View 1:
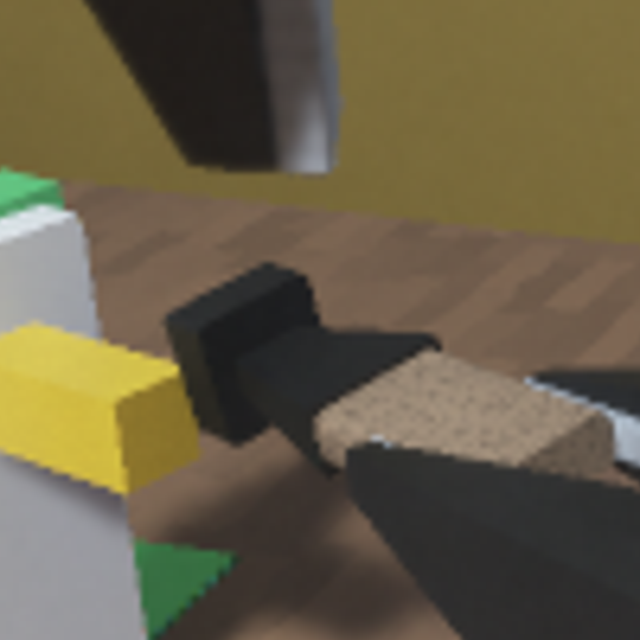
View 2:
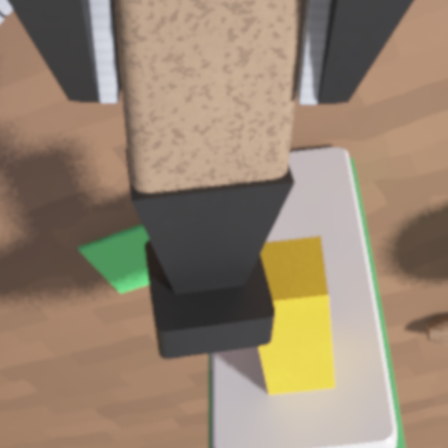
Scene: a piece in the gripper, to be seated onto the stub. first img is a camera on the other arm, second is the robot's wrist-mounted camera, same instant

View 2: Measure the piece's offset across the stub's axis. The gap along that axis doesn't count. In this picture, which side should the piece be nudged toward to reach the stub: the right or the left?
It should be nudged toward the right.
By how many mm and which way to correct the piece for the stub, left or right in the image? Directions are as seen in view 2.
15.0 mm right
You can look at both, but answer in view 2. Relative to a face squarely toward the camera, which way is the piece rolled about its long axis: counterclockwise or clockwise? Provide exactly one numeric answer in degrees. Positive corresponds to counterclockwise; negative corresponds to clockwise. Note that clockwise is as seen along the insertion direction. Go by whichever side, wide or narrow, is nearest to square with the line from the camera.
9.4
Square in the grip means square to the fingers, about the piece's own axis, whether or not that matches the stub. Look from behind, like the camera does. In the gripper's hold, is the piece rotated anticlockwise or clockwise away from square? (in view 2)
It's rotated anticlockwise by 9.4 degrees.
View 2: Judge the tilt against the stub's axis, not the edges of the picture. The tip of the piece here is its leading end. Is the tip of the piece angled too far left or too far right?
Too far left
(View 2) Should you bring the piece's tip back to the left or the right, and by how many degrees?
The right, 9.7°
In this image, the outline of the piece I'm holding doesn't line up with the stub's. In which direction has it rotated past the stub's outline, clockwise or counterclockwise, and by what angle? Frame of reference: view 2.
Counterclockwise, 9.4°.
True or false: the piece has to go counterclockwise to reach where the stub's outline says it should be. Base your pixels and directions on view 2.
False.
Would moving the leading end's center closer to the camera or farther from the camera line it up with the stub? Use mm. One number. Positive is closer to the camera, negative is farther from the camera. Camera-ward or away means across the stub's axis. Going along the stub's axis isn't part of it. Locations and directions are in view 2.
-6.4
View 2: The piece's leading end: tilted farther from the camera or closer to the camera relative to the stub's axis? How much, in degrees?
2.7° farther
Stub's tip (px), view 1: [158, 431]
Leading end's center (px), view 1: [234, 346]
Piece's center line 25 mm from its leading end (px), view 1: [341, 389]
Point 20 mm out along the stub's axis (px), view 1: [261, 464]
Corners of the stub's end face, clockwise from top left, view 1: [113, 402], [189, 368], [201, 458], [127, 494]
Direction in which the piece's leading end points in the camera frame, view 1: [-0.70, -0.28, 0.65]
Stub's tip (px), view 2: [286, 268]
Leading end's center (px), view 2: [207, 307]
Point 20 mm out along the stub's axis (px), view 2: [274, 190]
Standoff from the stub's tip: 2.1 mm
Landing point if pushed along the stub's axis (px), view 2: [209, 314]
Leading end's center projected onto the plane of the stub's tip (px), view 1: [224, 343]
